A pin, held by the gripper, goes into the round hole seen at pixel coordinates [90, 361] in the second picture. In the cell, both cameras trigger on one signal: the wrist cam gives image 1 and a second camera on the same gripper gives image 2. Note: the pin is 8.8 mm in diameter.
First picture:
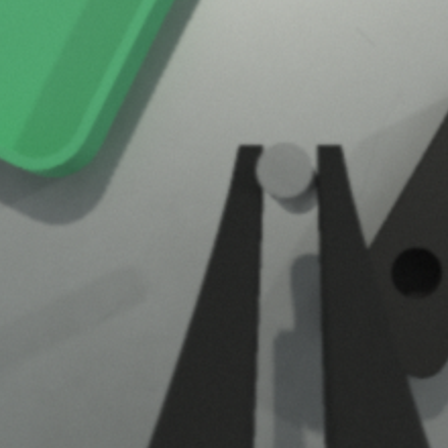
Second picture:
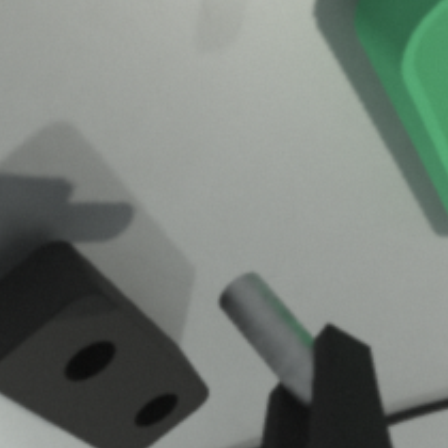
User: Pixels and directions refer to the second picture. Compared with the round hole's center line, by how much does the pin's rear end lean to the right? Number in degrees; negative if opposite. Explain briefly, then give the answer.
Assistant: Tip at (239, 291)
20 mm back along its center line: (308, 372)
If it were straight, that would be at (305, 376)
The difference has a component of 4.3 px to the right
At about 6.12 px/mm, that's 4.3 / 6.12 = 0.7 mm
Its rear end leans asin(0.7 / 20) = 2° that way, so its tip points to the left
Answer: +2

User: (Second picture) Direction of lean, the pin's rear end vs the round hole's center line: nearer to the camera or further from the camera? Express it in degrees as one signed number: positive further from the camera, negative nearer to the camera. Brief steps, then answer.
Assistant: Tip at (239, 291)
20 mm back along its center line: (308, 372)
If it were straight, that would be at (305, 376)
The difference has a component of 1.5 px nearer to the camera
At about 2.45 px/mm, that's 1.5 / 2.45 = 0.6 mm
Its rear end leans asin(0.6 / 20) = 2° that way, so its tip points further from the camera
Answer: -2

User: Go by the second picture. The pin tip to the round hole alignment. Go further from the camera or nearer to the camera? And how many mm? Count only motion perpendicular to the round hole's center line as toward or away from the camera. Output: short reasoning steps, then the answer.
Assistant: Tip at (239, 291), round hole at (90, 361)
Gap along the axis ≈ 6.8 mm
Pushed straight in, it lands at (219, 264)
Its miss has a component of 4.1 px nearer to the camera
Scale that way ≈ 2.93 px/mm
Offset = 4.1 / 2.93 = 1.4 mm
Answer: Further, 1.4 mm
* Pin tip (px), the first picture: (298, 191)
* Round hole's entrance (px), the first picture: (416, 273)
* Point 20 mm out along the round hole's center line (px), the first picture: (428, 270)
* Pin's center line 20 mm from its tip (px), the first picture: (291, 180)
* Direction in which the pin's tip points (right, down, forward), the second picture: [-0.58, -0.70, 0.42]
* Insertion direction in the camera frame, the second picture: [-0.56, -0.73, 0.39]
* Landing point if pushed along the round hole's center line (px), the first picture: (298, 195)

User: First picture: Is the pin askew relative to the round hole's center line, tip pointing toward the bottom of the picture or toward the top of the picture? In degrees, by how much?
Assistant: 0°
